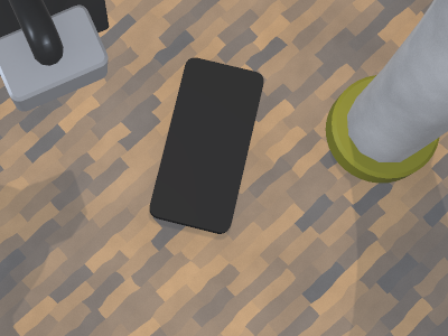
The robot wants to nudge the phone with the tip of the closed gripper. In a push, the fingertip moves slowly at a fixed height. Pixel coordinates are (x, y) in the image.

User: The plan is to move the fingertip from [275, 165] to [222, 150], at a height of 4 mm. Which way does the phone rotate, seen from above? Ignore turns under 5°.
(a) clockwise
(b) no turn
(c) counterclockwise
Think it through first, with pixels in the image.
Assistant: In the image, it goes mostly left.
The center of mass is at [207, 144].
The push's line passes through the center of mass.
Pushing left, through the center of mass, slides it with almost no turn.
Answer: b
